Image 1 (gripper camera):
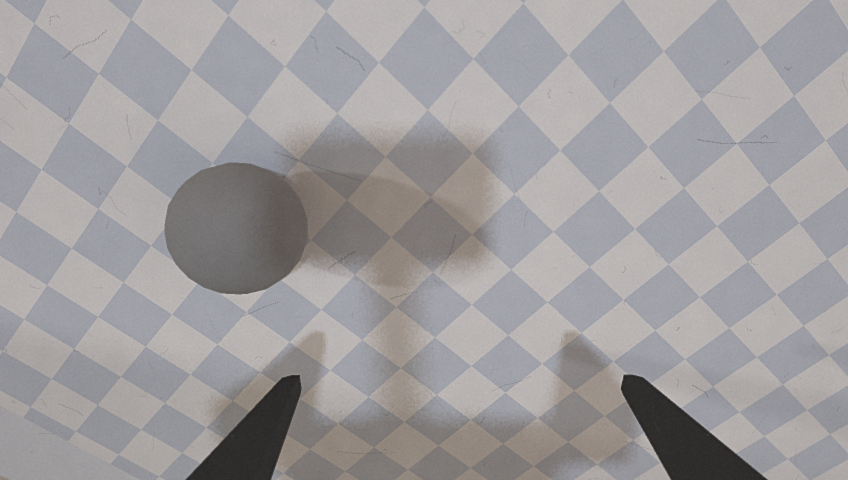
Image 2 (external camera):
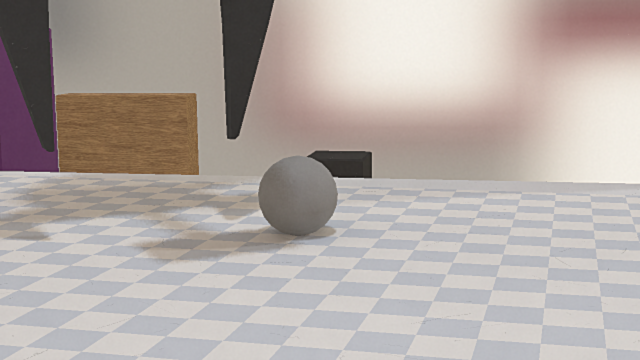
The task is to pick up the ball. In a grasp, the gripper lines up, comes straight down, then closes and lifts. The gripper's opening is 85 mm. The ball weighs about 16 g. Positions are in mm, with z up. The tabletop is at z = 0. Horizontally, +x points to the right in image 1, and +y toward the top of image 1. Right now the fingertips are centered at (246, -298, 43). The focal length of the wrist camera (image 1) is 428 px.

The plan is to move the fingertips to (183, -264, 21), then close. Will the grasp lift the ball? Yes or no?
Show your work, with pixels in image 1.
Open fingertips: (86, 230) and (388, 230)
Their height above the table: 21 mm
Way in: clear.
The fingers overlap it by 16 mm from their tips.
Width at the pads: 36 mm
Once gripped, the pads press on it about 10° from head-on.
Weight: about 16 g
Center of mass: (240, 228), 1 mm horizontally from the middle of where it's gripped
The pads can hold that.
Answer: Yes
